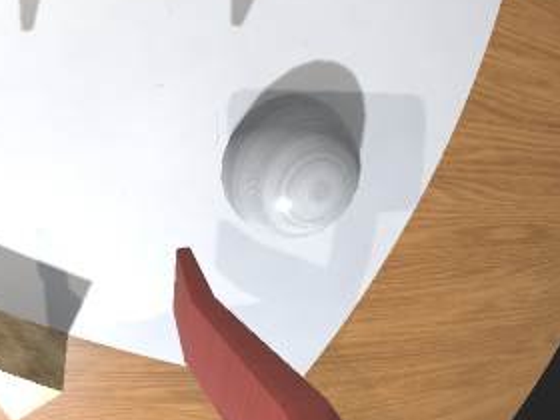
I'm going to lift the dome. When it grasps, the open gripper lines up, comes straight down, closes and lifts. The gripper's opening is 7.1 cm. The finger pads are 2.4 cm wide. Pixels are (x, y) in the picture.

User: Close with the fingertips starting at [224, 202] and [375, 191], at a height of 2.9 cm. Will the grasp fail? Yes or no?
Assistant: Yes
